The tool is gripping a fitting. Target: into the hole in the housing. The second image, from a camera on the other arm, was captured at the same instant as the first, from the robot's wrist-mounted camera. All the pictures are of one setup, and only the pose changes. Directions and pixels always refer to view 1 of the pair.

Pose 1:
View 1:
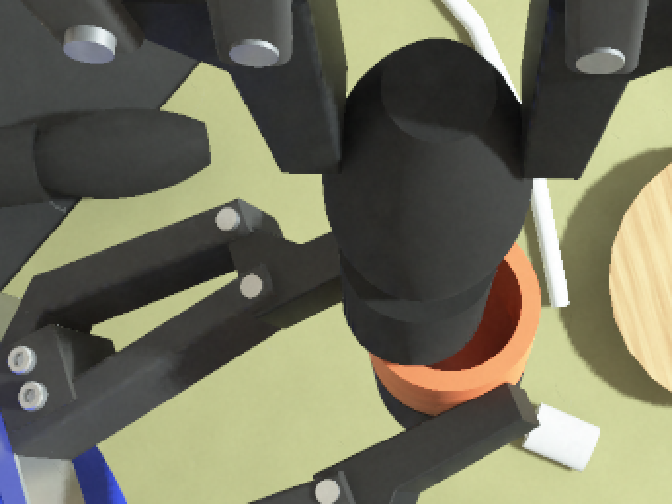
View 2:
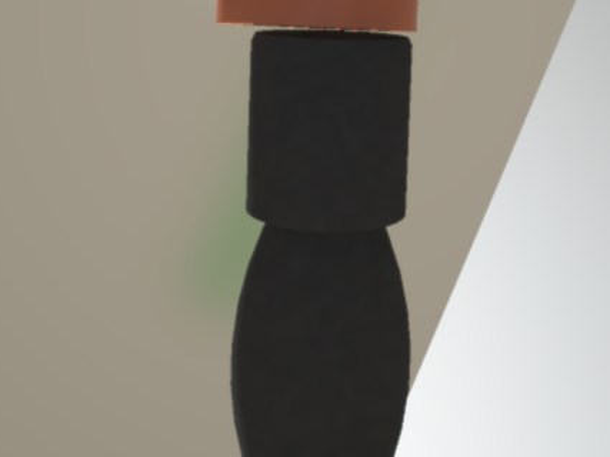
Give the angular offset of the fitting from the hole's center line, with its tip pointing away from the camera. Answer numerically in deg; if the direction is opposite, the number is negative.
-2

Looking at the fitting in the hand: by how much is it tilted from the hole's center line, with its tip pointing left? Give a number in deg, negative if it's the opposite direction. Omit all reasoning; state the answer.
3

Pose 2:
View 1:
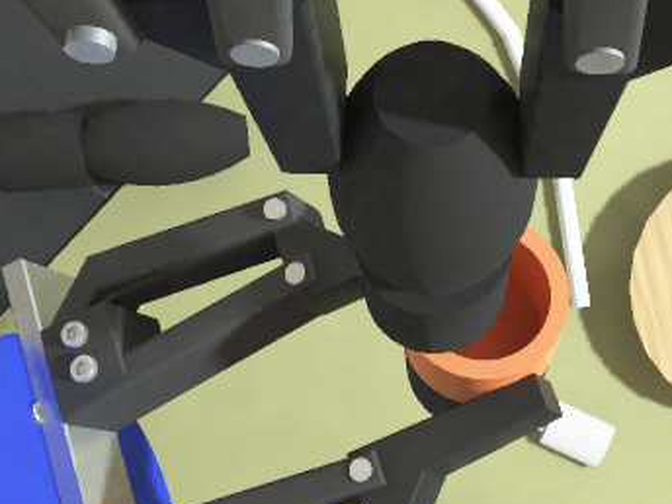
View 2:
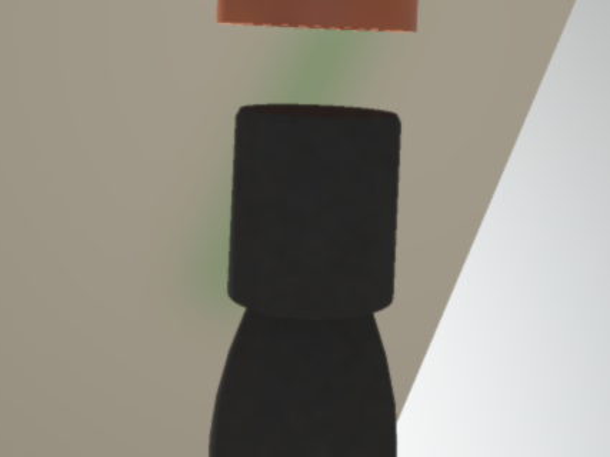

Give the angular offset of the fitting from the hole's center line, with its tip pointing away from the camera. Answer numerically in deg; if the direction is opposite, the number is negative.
0

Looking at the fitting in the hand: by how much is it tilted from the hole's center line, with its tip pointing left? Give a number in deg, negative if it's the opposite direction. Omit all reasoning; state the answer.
0

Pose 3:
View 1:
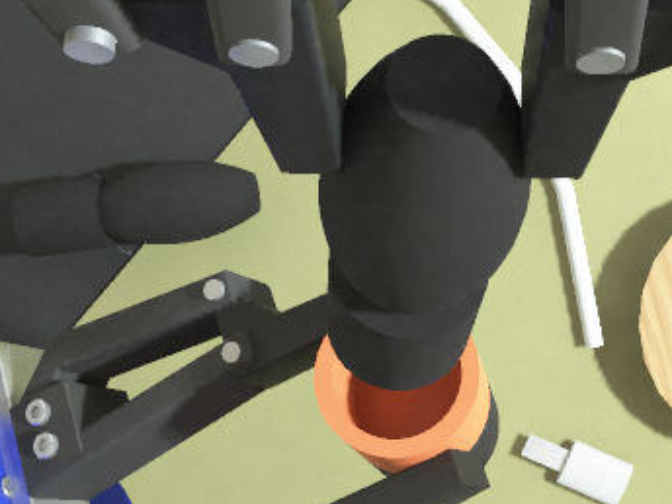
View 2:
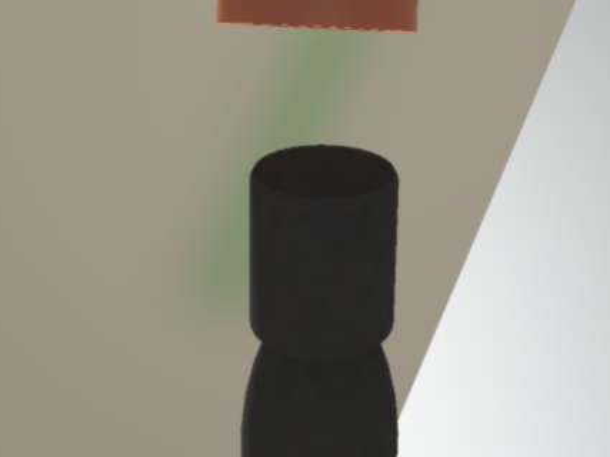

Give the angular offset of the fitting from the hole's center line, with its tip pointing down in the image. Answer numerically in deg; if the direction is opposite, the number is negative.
6

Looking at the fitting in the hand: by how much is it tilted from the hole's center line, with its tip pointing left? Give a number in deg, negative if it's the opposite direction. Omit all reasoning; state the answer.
12

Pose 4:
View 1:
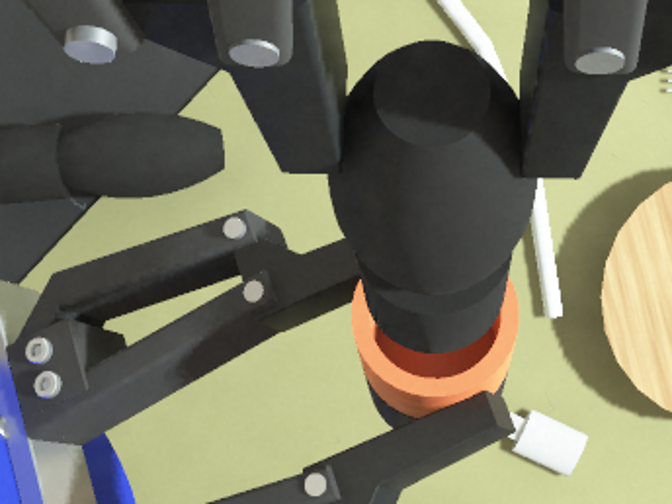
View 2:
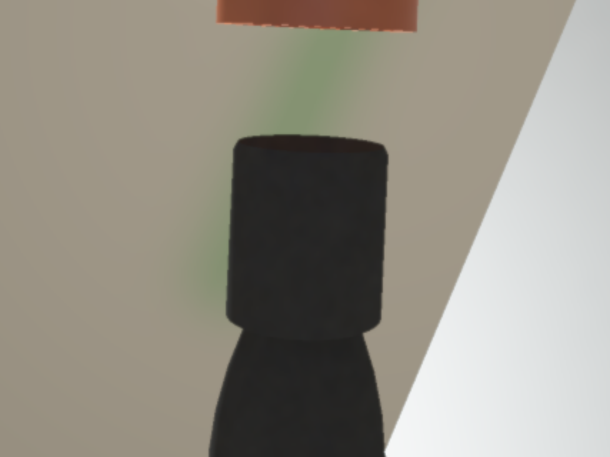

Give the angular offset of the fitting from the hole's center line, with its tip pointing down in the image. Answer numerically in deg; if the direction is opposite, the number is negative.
0

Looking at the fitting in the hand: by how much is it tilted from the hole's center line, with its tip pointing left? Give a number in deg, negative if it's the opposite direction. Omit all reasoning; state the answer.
0

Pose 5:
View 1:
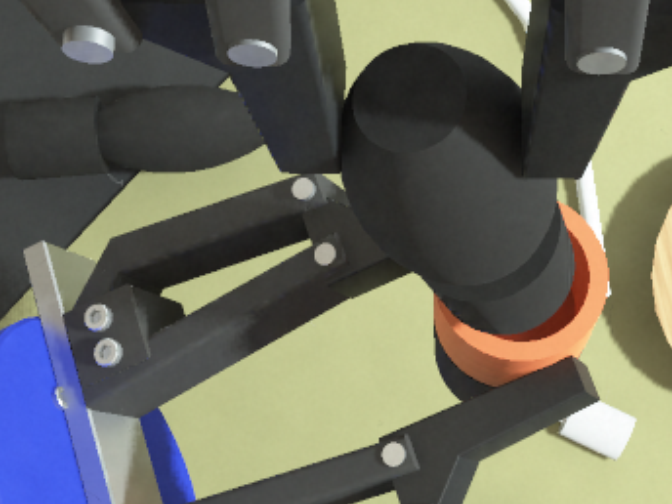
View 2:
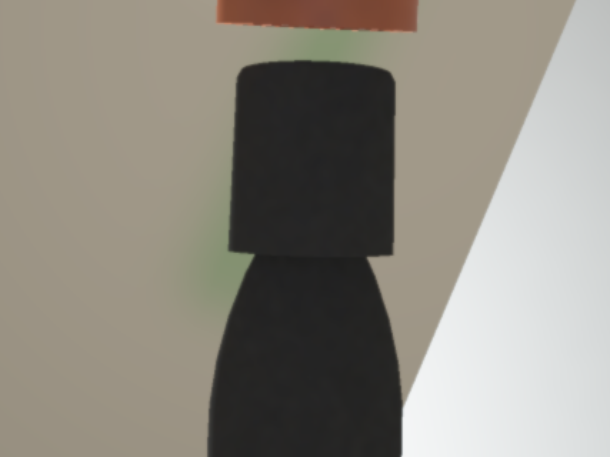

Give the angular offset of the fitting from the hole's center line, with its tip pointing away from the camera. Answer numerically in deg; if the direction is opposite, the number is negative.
5

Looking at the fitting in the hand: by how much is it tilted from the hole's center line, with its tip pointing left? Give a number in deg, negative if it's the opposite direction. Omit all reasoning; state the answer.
-10
